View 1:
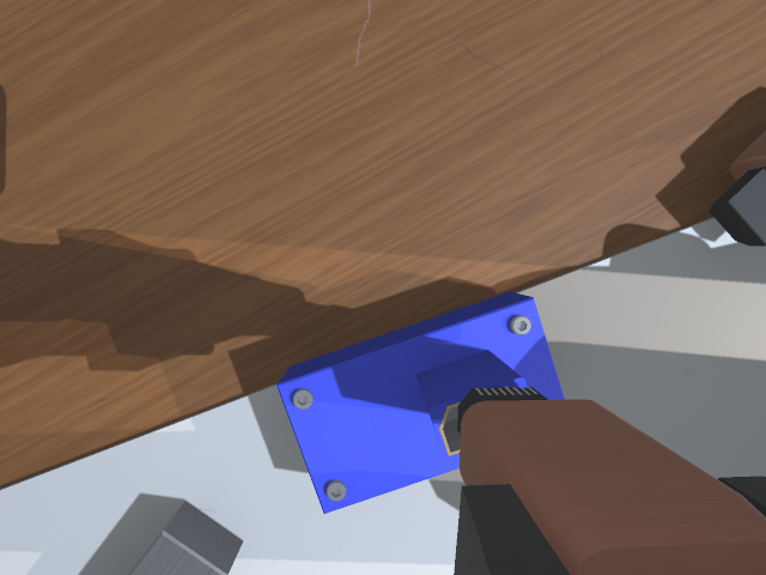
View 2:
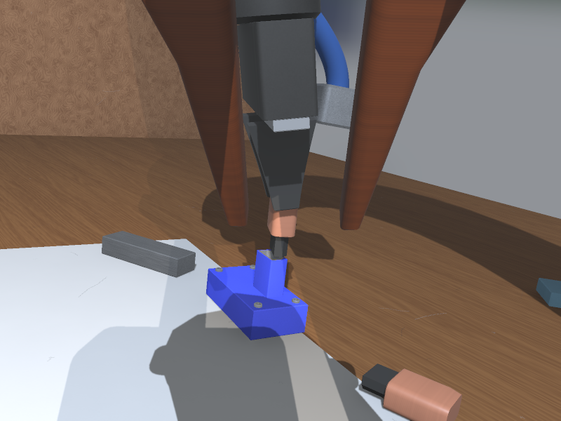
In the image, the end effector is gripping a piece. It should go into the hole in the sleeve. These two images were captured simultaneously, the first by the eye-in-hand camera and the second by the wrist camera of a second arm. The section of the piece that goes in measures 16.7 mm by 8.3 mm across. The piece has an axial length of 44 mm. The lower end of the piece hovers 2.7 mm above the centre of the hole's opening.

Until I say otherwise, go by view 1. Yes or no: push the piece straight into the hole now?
No. Swing the piece's rear end 3° to the left, pivoting on its tip. Roll it 19° anticlockwise, as seen from its rear end. Move the piece 2.3 mm to the left and 3.2 mm toward the bottom of the picture. Then slide it straight in.

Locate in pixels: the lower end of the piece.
(500, 408)

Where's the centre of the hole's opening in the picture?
(484, 419)

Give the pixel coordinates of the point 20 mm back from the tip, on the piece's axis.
(551, 464)

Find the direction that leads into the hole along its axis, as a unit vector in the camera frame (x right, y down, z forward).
[-0.02, -0.07, 1.00]

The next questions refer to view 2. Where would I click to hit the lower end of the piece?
(278, 252)

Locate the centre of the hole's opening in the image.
(272, 254)

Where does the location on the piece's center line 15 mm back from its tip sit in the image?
(280, 228)

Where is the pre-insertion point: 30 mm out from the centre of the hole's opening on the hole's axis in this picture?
(277, 207)

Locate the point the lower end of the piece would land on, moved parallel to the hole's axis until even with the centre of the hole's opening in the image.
(277, 256)

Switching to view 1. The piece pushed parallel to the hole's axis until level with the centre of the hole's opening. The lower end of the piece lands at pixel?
(496, 403)

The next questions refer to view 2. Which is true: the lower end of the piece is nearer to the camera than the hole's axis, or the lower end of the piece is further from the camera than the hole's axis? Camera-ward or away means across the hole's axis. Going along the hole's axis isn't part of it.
nearer

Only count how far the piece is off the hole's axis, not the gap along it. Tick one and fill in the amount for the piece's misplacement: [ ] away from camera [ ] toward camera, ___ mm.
Toward camera, 1.6 mm

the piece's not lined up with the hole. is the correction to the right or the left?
to the left
